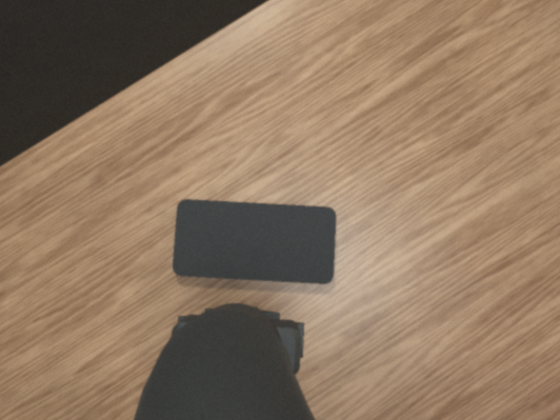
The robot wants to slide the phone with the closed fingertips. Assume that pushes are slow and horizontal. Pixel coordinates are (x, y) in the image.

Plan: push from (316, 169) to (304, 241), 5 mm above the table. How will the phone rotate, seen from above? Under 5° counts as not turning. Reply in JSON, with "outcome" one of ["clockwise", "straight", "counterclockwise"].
{"outcome": "clockwise"}
